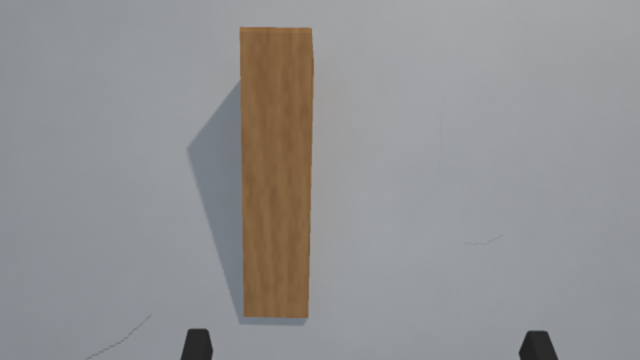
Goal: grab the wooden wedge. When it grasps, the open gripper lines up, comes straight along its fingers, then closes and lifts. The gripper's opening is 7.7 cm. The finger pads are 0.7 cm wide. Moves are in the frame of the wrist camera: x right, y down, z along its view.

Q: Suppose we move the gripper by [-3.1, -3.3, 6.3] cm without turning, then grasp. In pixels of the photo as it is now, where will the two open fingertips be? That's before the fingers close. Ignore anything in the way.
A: [162, 199] and [370, 199]

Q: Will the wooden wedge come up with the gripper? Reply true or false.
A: false

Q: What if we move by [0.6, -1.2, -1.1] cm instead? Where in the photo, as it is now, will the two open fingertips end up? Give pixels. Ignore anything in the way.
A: [228, 303] and [567, 304]

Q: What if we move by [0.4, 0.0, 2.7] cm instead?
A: [242, 312] and [498, 314]
